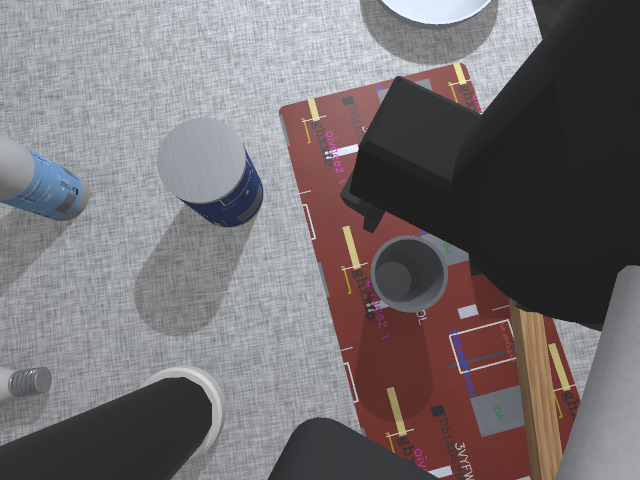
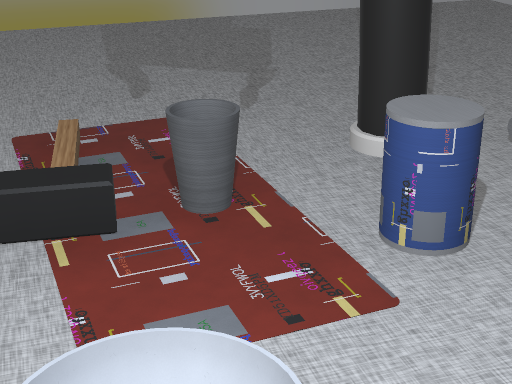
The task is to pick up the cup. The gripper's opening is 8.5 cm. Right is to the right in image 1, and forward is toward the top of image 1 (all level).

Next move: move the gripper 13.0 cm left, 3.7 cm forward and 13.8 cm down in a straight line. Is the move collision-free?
No.
